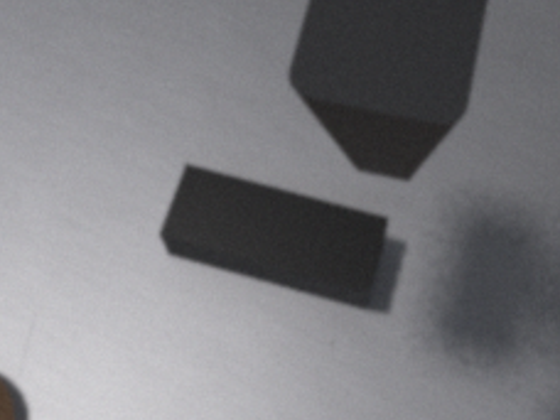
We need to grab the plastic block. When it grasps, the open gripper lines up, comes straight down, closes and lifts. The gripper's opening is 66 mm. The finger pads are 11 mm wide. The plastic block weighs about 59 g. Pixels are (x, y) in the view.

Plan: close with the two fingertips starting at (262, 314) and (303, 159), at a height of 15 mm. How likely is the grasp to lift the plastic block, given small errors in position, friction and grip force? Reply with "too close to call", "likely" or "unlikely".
likely
